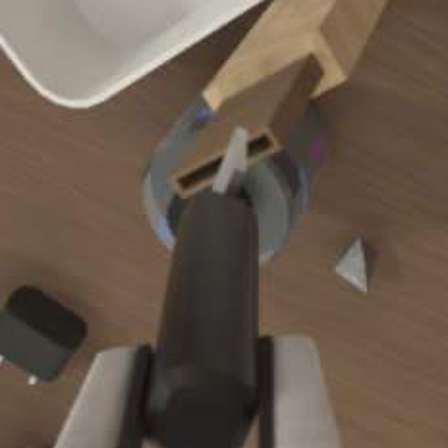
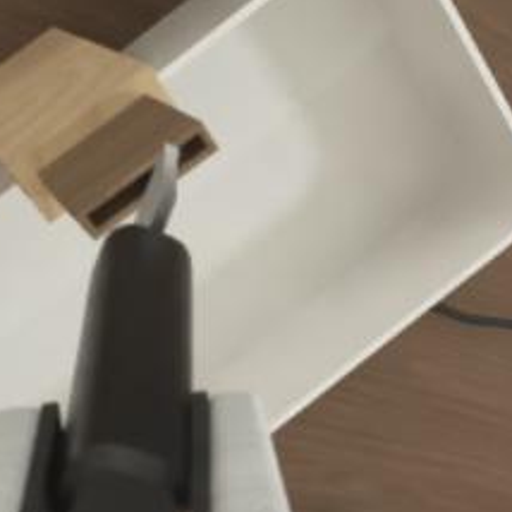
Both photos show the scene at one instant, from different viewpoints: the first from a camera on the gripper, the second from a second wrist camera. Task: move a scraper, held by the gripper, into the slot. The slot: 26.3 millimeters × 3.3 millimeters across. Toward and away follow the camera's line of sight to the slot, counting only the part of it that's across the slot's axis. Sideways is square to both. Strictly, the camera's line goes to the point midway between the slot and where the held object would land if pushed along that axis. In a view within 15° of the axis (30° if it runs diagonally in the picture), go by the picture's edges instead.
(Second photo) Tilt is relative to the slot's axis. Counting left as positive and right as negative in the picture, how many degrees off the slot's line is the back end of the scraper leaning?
15°
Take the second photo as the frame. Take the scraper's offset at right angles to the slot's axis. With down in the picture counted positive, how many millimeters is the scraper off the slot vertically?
1.5 mm
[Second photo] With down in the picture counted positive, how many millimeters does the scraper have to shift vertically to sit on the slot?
-1.5 mm
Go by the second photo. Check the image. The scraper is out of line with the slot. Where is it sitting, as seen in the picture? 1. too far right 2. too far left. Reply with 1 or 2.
2
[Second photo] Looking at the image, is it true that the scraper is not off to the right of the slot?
Yes
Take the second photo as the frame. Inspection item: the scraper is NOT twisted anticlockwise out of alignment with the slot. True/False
False
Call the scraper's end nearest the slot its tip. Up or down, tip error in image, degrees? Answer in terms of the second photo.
Up 8°
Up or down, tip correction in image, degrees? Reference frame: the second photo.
Down 8°
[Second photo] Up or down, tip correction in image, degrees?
Down 8°
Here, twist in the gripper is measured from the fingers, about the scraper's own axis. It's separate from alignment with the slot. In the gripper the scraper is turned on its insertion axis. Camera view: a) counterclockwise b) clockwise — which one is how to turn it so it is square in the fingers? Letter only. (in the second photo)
a
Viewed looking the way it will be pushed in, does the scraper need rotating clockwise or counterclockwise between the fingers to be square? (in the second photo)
counterclockwise
